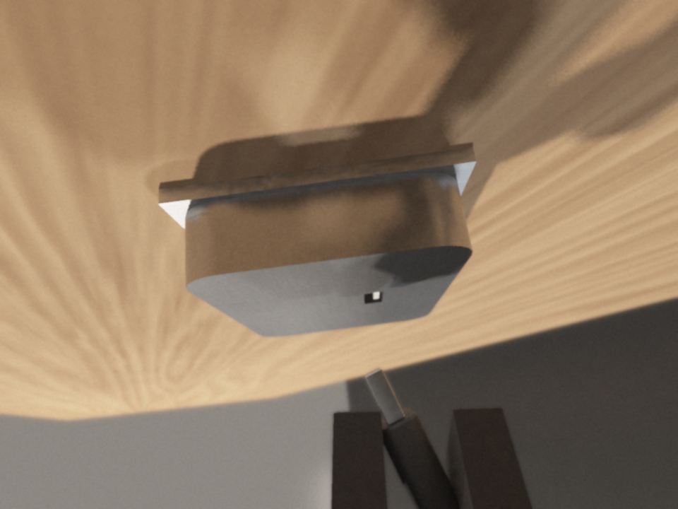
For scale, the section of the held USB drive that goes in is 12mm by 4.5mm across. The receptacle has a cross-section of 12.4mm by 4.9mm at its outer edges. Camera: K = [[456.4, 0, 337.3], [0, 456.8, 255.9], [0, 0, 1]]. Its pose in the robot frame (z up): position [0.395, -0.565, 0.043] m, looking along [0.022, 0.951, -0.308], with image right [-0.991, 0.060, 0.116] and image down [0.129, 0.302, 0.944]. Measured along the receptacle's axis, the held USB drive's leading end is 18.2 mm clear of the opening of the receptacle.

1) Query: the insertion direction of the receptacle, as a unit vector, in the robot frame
[0.00, 0.00, -1.00]

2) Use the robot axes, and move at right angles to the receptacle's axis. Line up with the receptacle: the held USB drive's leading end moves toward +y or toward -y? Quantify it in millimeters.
+y, 1.0 mm

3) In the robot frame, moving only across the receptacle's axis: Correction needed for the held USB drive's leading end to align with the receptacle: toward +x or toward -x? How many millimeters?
-x, 2.9 mm

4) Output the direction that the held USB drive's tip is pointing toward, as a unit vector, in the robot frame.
[0.32, -0.10, -0.94]

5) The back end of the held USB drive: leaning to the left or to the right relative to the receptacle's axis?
right

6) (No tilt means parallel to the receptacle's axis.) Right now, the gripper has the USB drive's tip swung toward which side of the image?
Left

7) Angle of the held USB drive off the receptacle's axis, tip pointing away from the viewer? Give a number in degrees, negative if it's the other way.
-6

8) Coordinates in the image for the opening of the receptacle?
(373, 298)

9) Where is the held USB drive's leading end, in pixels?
(372, 371)

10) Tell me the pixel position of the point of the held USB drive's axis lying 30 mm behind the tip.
(430, 492)

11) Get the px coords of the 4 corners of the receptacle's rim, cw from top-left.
(364, 293), (383, 291), (382, 301), (364, 304)

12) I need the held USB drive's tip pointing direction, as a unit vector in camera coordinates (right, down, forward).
[-0.43, -0.88, 0.21]
